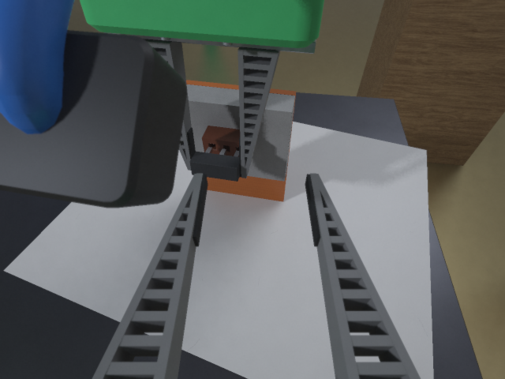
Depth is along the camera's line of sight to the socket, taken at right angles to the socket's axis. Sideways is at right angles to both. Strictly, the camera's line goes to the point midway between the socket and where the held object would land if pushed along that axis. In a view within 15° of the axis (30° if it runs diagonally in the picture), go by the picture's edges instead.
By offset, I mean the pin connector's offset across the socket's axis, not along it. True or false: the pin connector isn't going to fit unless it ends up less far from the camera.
False
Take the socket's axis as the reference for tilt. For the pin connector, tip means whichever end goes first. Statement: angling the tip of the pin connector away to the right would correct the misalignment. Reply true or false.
false
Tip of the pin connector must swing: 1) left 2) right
1
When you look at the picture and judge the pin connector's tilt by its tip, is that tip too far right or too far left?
The tip is too far right.
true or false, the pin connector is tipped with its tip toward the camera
false
